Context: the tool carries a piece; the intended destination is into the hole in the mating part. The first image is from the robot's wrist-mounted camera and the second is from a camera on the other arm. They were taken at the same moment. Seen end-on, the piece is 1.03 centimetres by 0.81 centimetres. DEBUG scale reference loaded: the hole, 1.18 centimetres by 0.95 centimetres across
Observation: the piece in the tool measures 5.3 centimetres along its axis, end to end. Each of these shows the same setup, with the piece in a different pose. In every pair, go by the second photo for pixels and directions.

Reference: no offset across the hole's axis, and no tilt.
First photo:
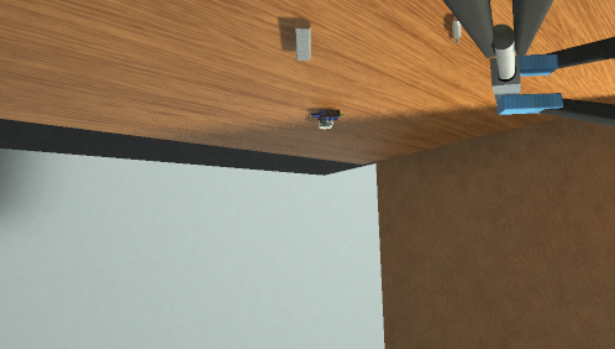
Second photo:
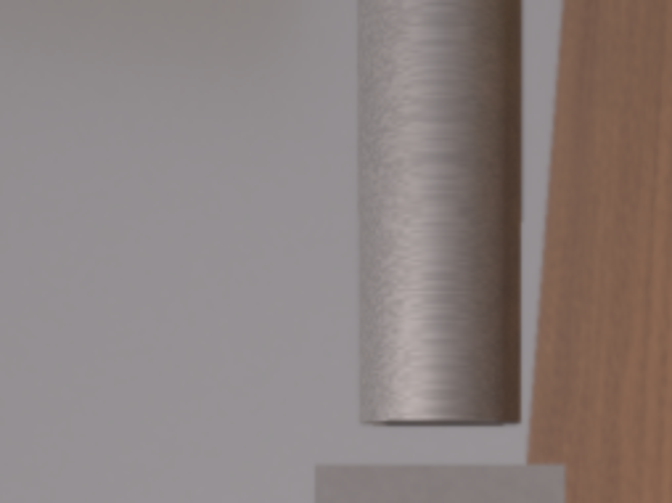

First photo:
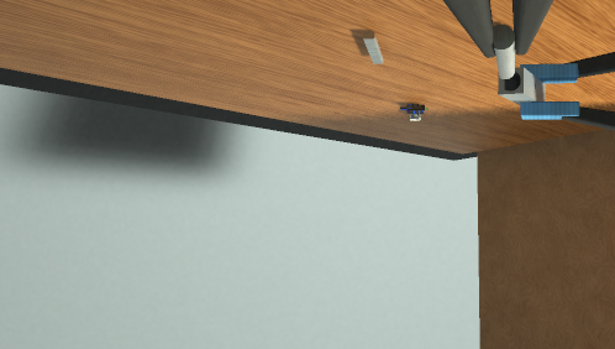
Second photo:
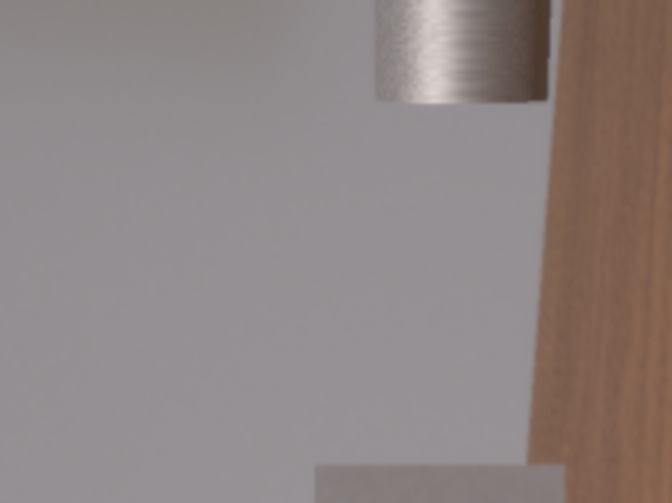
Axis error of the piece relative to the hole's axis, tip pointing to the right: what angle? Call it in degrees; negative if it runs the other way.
0

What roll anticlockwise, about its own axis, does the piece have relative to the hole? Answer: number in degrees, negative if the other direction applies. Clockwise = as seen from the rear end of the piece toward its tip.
+4

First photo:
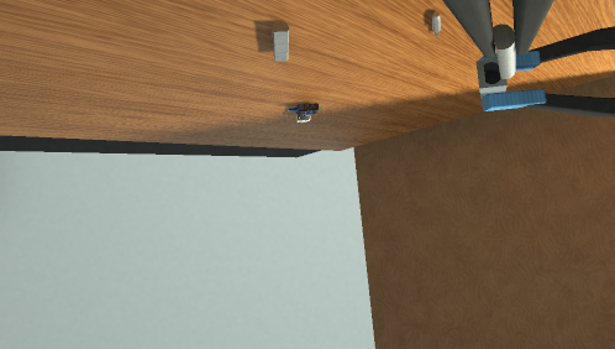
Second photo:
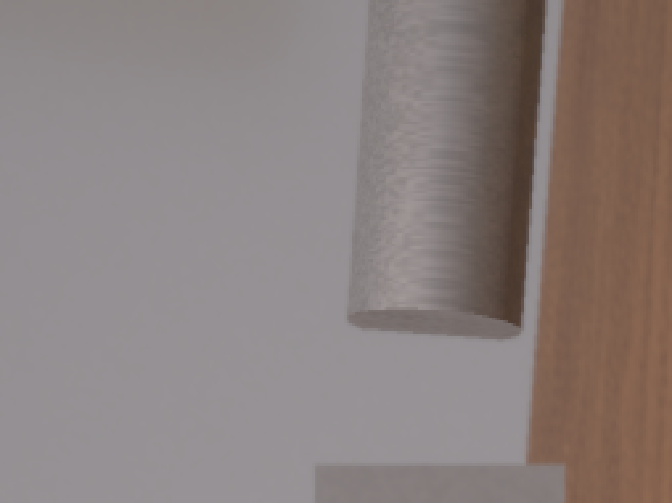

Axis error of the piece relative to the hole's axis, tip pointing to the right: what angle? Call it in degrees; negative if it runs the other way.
-4

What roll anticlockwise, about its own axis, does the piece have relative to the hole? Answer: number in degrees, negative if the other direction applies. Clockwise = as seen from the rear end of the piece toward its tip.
+2
